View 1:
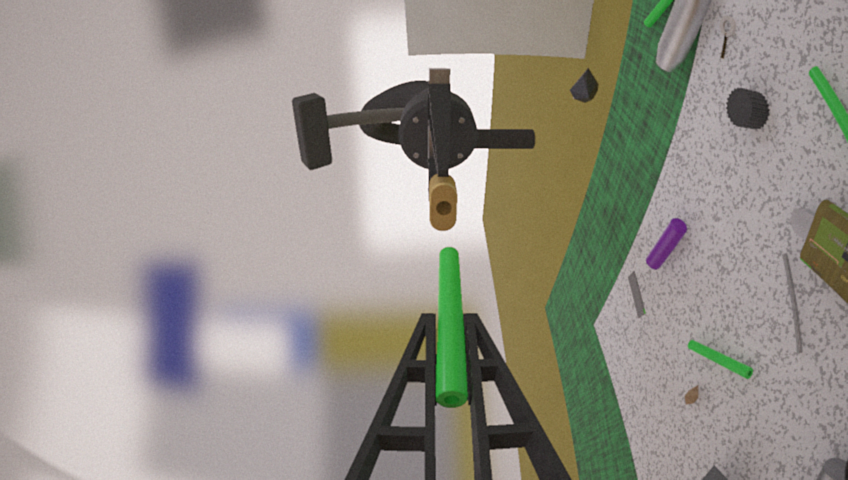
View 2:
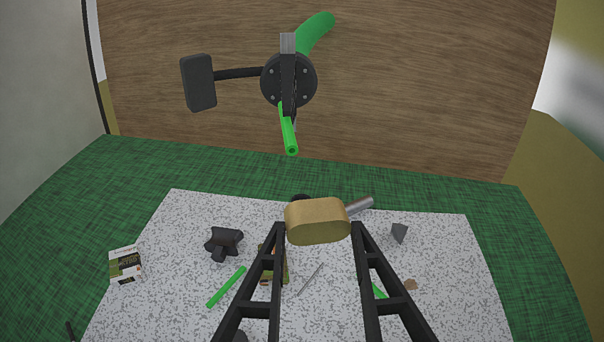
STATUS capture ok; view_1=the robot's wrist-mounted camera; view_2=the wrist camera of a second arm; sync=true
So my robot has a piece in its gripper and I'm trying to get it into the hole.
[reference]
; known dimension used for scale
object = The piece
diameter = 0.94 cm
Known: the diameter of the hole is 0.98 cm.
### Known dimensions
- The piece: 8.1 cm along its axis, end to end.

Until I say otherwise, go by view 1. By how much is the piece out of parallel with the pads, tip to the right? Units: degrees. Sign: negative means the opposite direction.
2
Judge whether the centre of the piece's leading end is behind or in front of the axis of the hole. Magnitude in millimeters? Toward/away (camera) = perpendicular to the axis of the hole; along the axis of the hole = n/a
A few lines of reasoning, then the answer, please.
View 1: tip at [449, 255], hole at [443, 208]
View 2: tip at [292, 150], hole at [313, 209]
Let g be the gap along the axis, d the offset away from view 1's camera, and s the offset to the right in view 1
s ≈ 0.4 mm
In view 1 it looks 21.9 mm out along the axis: 0.43 g + 0.9 d = 21.9
In view 2 it looks 45.0 mm out along the axis: 0.72 g - 0.21 d - 0.66 s = 45.0
Solving: g = 61.4 mm, d = -5.0 mm
Final answer: In front, 5.0 mm
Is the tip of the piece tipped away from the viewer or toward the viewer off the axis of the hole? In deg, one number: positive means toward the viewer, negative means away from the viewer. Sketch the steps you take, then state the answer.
If it were straight, the piece would be seen about 33° from end-on
It's seen about 32° from end-on
Its rear end leans 33 - 32 = 1° toward the viewer, so its tip points away from the viewer
Final answer: -1
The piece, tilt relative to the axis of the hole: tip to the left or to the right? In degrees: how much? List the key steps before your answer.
Tip at [449, 255]
50 mm back along its center line: [450, 329]
If it were straight, that would be at [455, 330]
The difference has a component of 4.8 px to the left
At about 2.81 px/mm, that's 4.8 / 2.81 = 1.7 mm
Its rear end leans asin(1.7 / 50) = 2° that way, so its tip points to the right
Final answer: Right, 2°
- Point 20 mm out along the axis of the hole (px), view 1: [445, 223]
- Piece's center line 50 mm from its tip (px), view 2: [285, 119]
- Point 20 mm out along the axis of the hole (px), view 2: [307, 186]
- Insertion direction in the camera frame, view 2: [0.14, 0.58, -0.81]
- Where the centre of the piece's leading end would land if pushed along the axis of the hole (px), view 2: [304, 210]
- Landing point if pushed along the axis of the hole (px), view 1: [443, 200]
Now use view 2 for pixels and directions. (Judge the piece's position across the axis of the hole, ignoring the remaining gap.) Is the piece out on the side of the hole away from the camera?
No
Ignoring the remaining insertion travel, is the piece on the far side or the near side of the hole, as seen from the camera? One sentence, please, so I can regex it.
It is on the near side.
